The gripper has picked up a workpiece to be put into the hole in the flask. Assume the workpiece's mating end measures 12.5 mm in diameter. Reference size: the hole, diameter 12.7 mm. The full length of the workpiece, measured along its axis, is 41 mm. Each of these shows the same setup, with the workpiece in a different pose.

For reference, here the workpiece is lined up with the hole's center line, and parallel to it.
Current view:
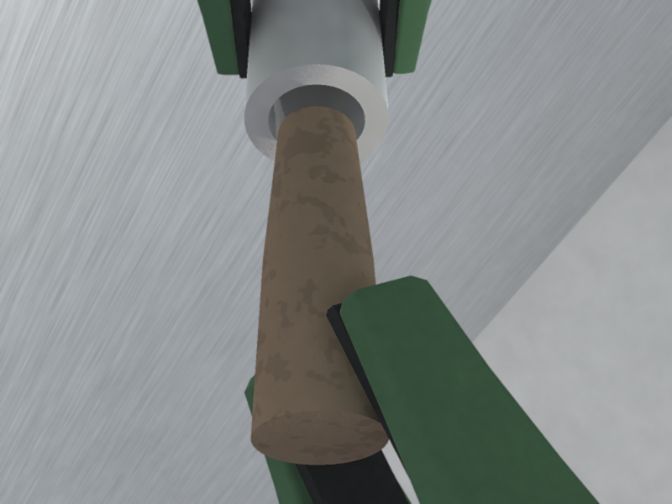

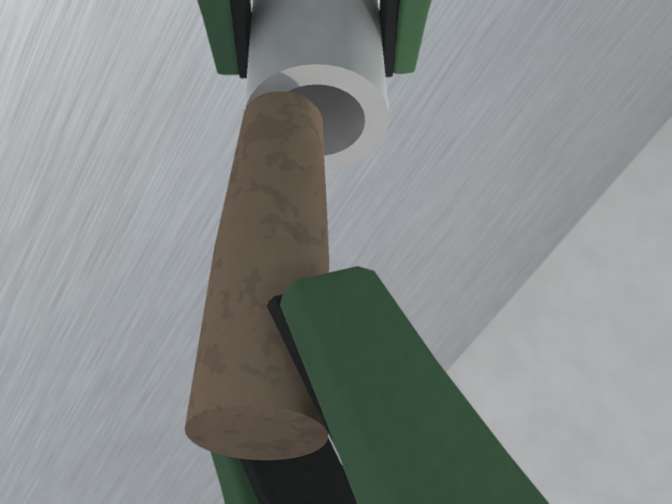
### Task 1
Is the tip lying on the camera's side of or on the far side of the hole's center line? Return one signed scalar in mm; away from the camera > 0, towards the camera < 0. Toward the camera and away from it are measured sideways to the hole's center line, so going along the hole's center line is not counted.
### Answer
-2.6

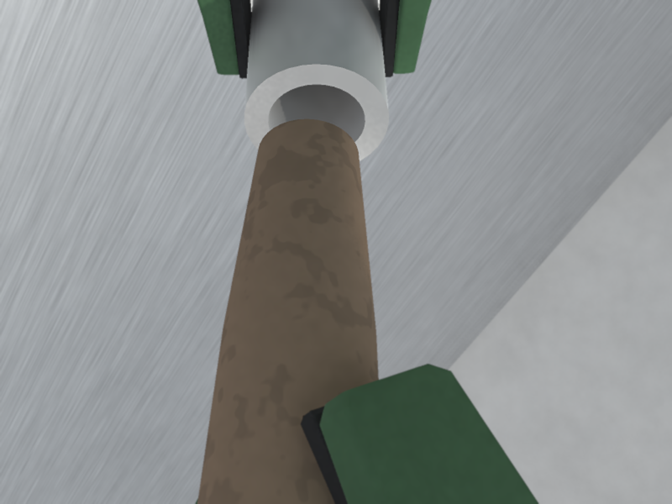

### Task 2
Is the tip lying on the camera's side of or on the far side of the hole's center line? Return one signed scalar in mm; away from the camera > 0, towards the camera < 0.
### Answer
-14.3

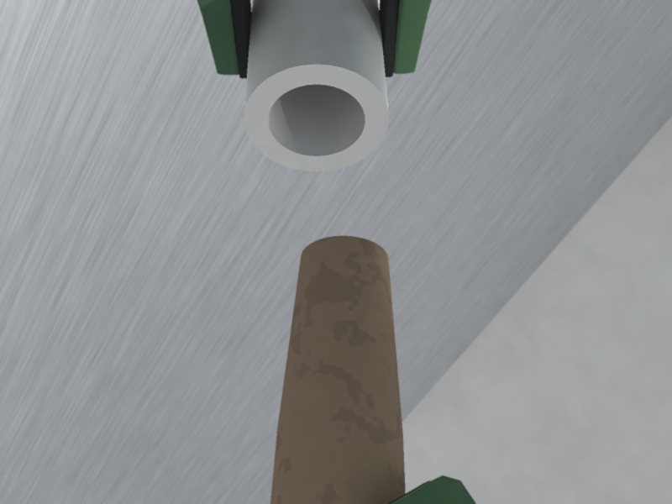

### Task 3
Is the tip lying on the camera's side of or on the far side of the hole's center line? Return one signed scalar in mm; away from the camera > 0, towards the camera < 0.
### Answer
+0.6

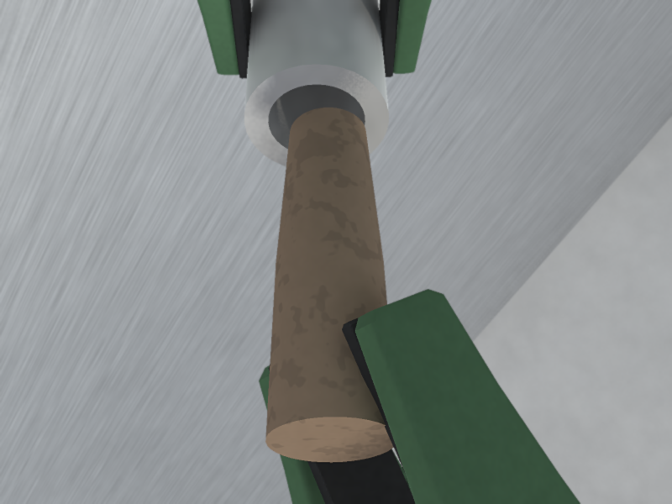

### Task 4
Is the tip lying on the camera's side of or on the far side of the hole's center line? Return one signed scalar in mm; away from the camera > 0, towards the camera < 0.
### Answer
+0.9

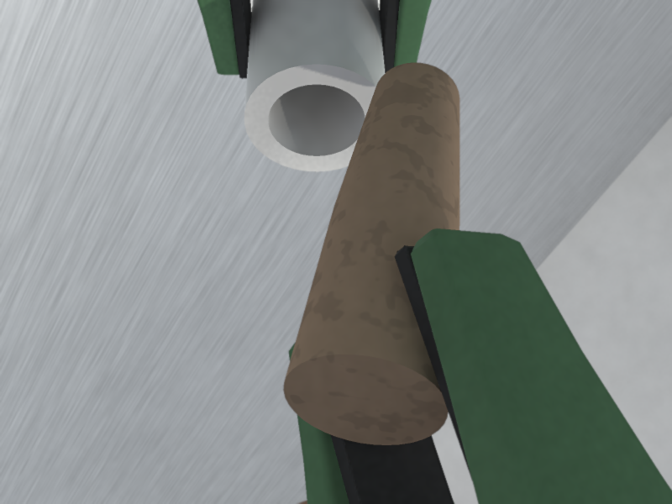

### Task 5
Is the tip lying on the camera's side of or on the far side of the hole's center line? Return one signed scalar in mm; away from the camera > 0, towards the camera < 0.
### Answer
-7.8
